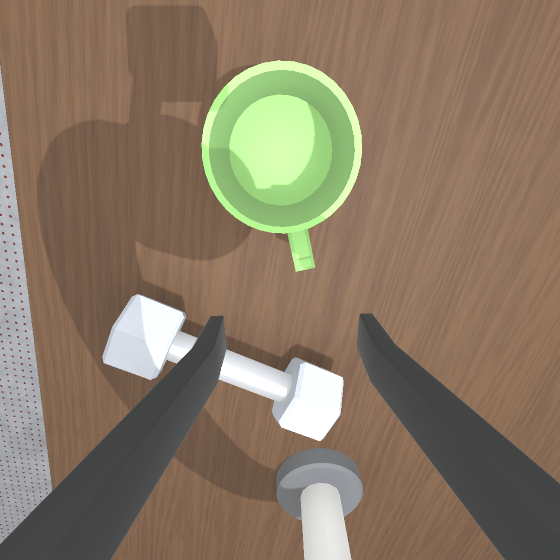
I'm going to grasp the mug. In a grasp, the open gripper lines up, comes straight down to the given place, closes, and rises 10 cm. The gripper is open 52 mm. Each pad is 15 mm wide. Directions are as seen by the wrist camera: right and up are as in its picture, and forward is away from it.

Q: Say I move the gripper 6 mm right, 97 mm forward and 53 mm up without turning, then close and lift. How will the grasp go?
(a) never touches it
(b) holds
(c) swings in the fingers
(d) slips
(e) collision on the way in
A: b

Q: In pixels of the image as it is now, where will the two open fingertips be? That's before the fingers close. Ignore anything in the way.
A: [258, 233] and [333, 231]
